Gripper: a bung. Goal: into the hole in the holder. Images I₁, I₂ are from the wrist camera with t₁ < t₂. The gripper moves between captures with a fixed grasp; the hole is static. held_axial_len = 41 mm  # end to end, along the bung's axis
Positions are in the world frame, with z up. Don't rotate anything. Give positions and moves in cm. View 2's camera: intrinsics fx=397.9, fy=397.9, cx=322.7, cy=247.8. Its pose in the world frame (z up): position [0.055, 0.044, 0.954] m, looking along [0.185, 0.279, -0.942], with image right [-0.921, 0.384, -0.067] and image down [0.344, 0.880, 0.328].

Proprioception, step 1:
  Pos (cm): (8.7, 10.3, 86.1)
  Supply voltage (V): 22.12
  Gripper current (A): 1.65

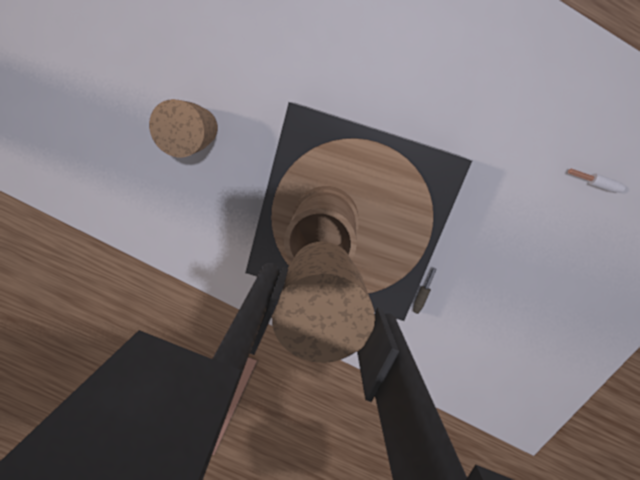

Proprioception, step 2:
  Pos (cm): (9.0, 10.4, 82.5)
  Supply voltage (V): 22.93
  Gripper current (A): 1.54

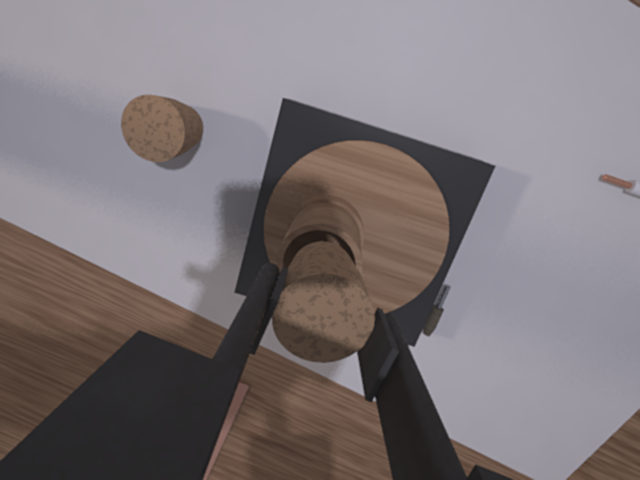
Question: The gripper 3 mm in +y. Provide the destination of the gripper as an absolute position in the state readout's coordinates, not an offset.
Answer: (9.0, 10.7, 82.5)

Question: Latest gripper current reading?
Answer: 1.54 A

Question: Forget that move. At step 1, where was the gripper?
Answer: (8.7, 10.3, 86.1)
